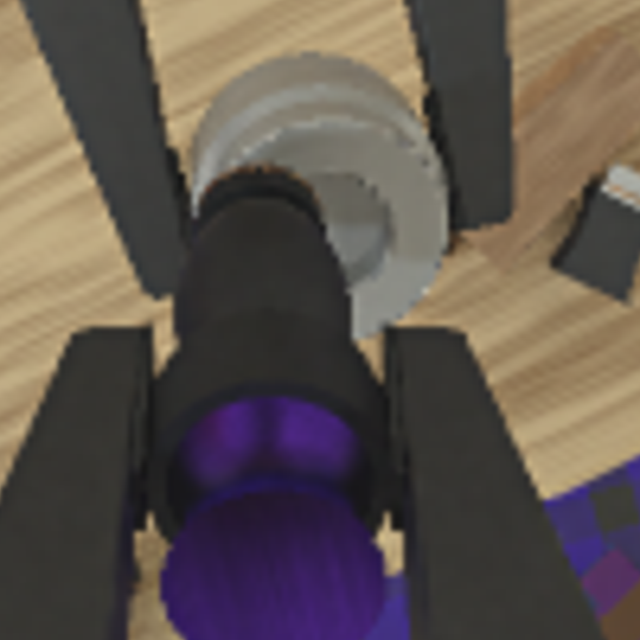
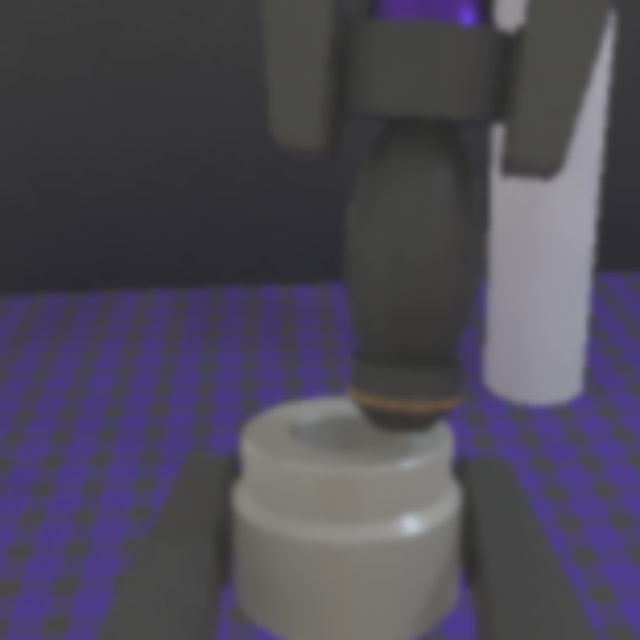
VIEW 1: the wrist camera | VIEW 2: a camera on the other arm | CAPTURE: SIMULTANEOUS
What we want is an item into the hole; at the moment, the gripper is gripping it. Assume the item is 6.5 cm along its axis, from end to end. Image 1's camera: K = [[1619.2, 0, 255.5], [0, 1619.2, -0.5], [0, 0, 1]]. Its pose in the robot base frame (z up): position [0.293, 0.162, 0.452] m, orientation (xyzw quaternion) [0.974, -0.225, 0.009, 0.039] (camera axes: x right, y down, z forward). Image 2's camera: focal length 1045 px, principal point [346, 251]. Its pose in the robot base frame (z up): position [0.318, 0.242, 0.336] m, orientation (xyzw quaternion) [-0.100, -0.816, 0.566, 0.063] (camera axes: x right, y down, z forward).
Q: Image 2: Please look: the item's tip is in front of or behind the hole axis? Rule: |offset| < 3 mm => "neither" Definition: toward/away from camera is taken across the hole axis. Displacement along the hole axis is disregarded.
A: In front
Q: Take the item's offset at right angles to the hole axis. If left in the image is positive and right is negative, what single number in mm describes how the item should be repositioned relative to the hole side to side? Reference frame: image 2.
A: +7.5 mm
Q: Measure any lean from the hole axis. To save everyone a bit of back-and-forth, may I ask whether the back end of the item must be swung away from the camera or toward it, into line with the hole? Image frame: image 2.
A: Toward
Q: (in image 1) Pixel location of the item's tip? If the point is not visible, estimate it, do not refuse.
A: [258, 206]
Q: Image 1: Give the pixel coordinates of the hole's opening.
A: [327, 235]
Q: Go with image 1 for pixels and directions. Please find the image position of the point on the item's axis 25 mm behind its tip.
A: [262, 319]
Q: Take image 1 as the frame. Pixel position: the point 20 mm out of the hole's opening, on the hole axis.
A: [347, 307]
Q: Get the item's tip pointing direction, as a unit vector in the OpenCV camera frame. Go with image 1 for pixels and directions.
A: [-0.02, -0.35, 0.94]
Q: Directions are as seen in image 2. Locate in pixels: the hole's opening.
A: [346, 430]
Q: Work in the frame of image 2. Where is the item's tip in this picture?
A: [401, 426]
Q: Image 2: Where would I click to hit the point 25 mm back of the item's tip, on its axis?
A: [414, 240]
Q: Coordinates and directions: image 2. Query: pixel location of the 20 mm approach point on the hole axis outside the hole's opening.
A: [346, 291]
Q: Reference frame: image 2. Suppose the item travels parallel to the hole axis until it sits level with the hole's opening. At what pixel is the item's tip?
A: [401, 447]
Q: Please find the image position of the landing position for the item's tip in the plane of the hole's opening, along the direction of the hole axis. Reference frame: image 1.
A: [256, 197]
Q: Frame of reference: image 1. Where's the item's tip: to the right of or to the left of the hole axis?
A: Left
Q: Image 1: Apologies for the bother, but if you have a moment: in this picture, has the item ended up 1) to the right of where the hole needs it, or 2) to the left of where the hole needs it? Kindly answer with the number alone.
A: 2
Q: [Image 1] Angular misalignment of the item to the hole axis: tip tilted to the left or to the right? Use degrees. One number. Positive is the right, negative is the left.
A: 4
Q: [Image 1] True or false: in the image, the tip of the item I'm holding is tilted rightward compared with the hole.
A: True
